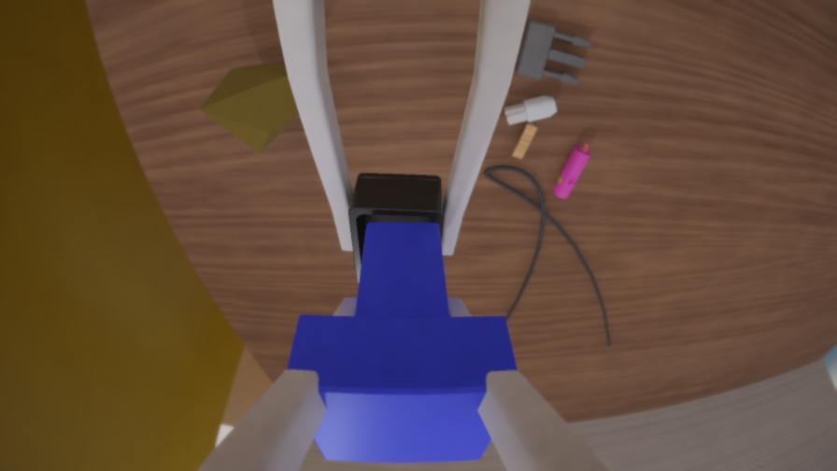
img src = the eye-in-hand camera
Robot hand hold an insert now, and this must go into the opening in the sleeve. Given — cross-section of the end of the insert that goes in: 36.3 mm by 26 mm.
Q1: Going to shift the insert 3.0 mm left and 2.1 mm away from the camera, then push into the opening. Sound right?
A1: No. Swing the insert's rear end 3 degrees left and 6 degrees away from the camera, pivoting on its tip. Then make that move, and push it straight in.

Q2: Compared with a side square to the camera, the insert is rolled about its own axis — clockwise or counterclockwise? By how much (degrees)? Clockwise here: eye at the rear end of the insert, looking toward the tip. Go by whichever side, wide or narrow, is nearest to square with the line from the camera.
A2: 0 degrees
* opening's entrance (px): x=395, y=252
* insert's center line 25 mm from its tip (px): x=402, y=310
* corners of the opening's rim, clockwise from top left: x=355, y=213, x=435, y=217, x=429, y=285, x=363, y=282
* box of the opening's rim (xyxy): [355, 213, 435, 285]
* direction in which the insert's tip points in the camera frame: [-0.03, -0.61, 0.79]
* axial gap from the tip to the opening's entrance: 5.9 mm
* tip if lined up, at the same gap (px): x=394, y=263
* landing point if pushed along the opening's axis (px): x=403, y=249
